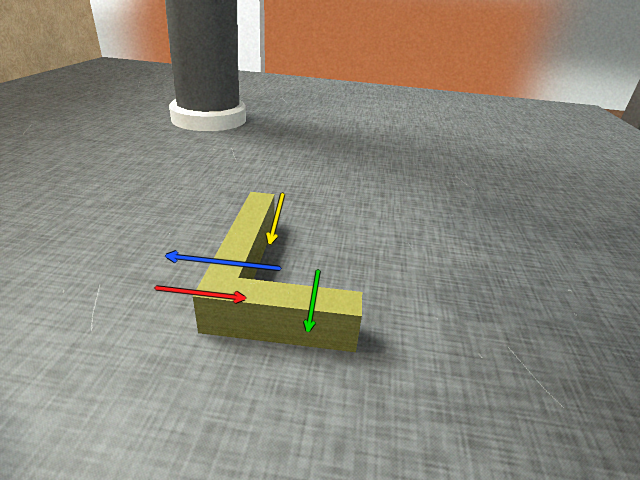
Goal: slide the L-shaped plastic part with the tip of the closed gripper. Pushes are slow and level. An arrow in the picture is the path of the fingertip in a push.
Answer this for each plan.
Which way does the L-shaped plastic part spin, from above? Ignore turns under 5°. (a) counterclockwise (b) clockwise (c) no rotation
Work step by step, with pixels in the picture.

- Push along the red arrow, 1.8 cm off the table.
Center of mass: (259, 272)
Path: (156, 287) to (243, 298)
Looking along the push, its line passes 2.9 cm right of the center of mass.
Pushing on the right turns it counterclockwise.
Answer: a
